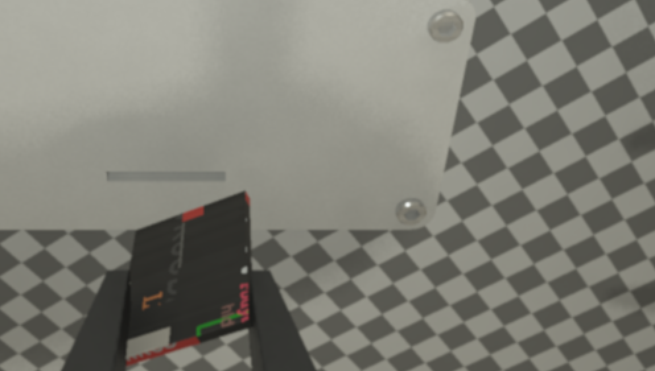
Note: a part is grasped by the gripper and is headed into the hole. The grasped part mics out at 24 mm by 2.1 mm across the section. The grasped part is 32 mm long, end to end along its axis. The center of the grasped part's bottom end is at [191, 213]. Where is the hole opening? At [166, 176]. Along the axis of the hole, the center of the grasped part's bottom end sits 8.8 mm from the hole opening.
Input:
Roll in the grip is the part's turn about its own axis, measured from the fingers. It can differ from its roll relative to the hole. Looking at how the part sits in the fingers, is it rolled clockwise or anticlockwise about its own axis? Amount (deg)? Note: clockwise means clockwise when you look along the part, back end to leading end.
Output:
27° anticlockwise
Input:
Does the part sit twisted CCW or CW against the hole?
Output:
It sits twisted 27° CCW.
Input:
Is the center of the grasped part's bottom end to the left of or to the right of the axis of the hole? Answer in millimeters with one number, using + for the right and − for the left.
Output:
+5.3
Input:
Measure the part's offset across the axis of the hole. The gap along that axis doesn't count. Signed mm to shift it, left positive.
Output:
5.3 mm
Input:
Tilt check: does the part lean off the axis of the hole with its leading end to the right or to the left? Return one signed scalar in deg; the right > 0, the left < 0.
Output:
+3
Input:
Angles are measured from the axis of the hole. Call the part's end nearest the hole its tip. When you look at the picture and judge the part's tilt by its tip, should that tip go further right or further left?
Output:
The tip should go further left.
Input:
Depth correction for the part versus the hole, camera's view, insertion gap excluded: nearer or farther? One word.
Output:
nearer
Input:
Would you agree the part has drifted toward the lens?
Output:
No
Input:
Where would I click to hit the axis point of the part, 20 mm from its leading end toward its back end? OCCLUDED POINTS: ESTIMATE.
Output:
[186, 289]
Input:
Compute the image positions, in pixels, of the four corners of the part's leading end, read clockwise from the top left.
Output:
[135, 229], [245, 189], [249, 197], [140, 236]
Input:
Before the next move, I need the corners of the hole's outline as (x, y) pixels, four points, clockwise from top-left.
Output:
[106, 171], [225, 171], [225, 181], [107, 181]
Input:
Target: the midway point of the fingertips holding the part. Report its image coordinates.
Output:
[188, 287]
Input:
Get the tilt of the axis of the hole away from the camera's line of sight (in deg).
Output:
37
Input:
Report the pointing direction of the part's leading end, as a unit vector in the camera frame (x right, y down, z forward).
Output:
[0.05, -0.49, 0.87]
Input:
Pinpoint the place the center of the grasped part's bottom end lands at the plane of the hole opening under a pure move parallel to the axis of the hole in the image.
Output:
[191, 186]
